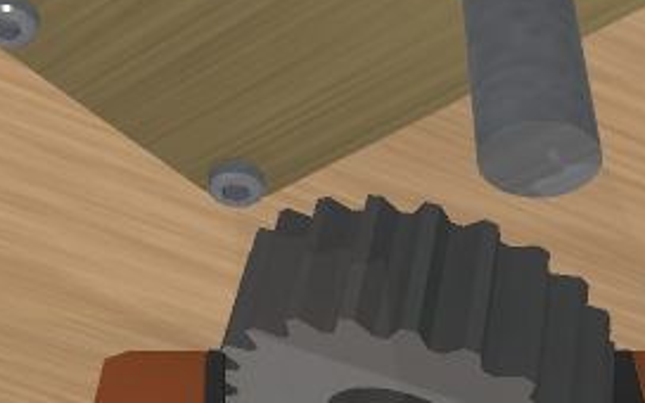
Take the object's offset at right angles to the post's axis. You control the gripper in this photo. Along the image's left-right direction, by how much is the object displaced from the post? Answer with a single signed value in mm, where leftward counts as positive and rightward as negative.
+9 mm
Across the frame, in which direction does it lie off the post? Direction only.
left
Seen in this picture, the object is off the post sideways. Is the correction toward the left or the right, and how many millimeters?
Toward the right, 9 mm
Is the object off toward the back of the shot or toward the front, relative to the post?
Toward the back
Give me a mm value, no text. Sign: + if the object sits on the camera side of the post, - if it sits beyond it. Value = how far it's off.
-2
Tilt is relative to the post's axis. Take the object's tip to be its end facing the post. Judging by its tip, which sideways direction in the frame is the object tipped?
Right
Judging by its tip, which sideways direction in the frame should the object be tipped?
Left
